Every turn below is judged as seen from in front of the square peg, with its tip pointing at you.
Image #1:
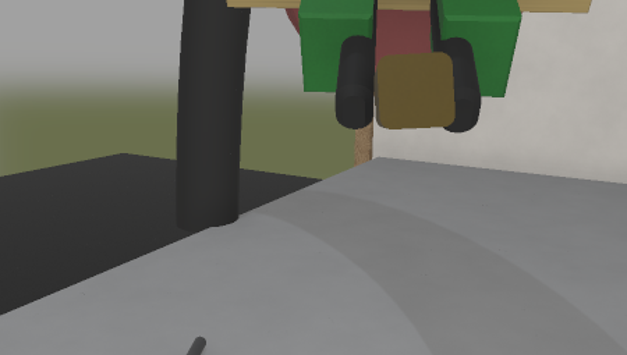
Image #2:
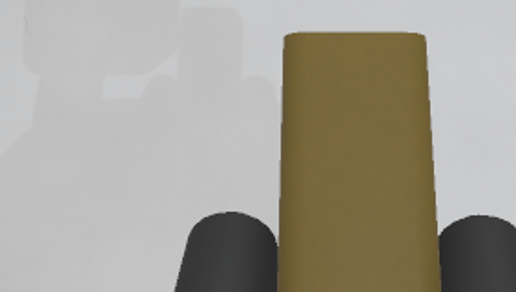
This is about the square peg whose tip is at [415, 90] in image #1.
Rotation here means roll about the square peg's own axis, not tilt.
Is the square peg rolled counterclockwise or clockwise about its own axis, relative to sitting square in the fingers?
Counterclockwise
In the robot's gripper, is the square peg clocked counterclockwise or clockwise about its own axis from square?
Counterclockwise
